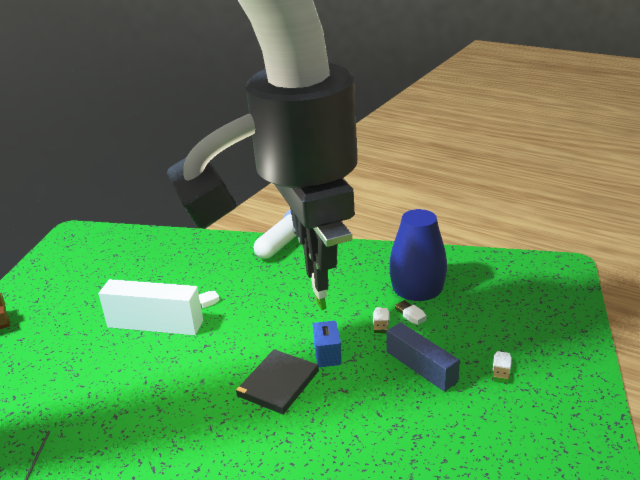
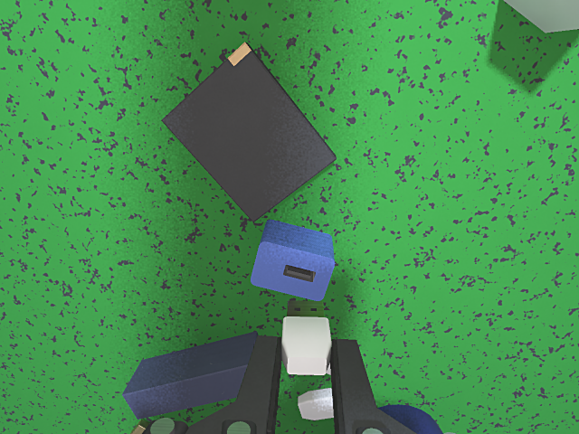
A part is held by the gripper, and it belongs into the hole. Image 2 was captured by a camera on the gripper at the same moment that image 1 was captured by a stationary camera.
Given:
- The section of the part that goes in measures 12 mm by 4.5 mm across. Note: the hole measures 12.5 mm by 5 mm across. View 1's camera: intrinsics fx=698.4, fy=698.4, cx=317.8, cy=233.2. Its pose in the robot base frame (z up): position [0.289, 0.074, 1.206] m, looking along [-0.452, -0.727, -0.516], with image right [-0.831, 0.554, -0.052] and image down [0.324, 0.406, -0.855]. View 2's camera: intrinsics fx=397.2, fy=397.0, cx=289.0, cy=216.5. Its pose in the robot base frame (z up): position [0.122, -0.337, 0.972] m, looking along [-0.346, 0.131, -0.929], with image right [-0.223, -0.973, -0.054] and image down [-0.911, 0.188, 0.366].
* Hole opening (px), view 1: (325, 330)
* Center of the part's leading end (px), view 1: (321, 305)
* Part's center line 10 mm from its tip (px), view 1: (320, 296)
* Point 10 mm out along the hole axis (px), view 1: (325, 321)
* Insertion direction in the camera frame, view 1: [0.05, 0.85, 0.52]
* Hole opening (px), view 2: (299, 273)
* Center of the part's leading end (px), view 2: (305, 306)
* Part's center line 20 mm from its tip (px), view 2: (306, 342)
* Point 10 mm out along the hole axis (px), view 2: (298, 286)
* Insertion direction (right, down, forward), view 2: [0.05, -0.37, 0.93]
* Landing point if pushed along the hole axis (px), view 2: (306, 270)
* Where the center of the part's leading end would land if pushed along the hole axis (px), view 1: (323, 329)
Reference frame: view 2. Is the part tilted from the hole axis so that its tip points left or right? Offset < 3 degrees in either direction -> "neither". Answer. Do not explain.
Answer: neither
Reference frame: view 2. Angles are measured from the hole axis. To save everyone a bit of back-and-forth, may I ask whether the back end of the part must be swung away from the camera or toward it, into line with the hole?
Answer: Away
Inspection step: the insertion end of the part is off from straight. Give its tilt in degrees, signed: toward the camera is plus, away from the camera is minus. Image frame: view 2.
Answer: -3°
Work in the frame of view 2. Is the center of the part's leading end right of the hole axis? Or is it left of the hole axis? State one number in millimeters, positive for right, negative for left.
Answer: 2.7
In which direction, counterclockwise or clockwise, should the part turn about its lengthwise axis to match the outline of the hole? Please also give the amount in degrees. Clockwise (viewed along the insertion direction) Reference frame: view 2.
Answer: 14 degrees clockwise
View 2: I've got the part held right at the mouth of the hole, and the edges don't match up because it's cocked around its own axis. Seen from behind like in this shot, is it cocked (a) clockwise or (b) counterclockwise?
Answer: b
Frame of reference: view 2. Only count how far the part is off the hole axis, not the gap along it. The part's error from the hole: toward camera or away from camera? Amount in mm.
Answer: Toward camera, 1.3 mm.
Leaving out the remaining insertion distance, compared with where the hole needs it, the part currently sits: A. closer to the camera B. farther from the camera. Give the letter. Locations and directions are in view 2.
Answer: A
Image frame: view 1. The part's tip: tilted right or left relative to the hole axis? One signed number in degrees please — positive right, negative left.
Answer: 4
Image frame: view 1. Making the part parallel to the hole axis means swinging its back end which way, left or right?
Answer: Right
